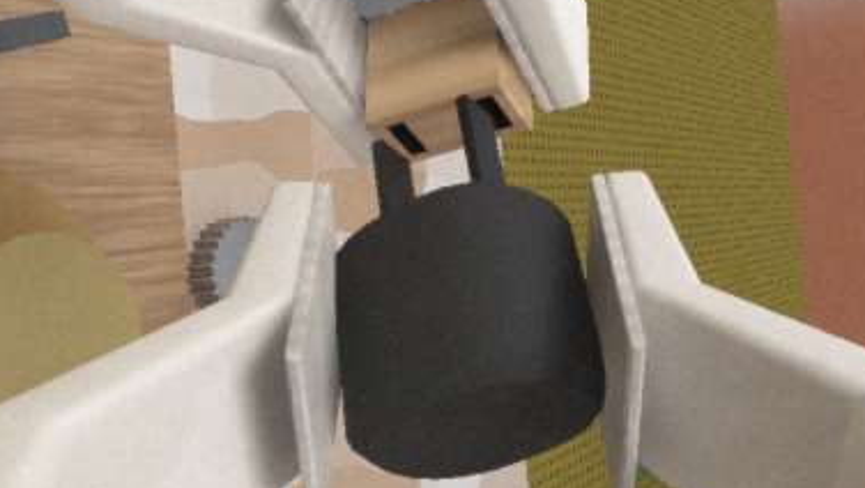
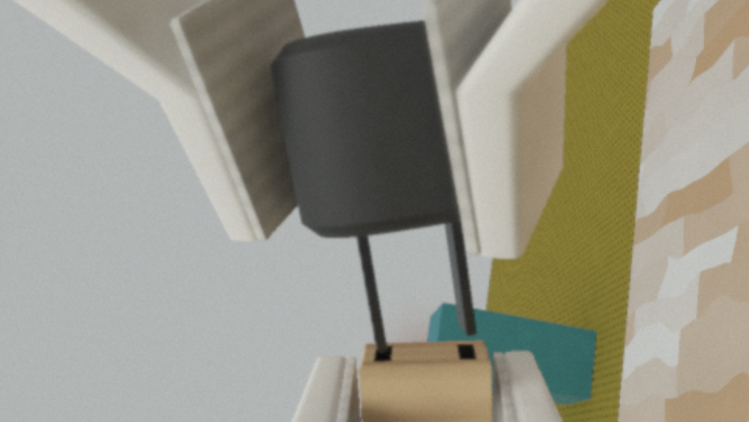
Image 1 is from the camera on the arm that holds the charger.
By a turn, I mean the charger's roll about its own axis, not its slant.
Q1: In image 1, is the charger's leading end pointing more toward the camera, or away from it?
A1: Away

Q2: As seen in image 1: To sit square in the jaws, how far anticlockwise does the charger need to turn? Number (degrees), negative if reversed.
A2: -32

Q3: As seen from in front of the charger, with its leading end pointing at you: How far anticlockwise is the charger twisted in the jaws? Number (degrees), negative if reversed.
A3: -32

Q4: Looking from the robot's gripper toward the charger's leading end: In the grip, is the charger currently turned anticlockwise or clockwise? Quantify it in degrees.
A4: Anticlockwise, 32 degrees
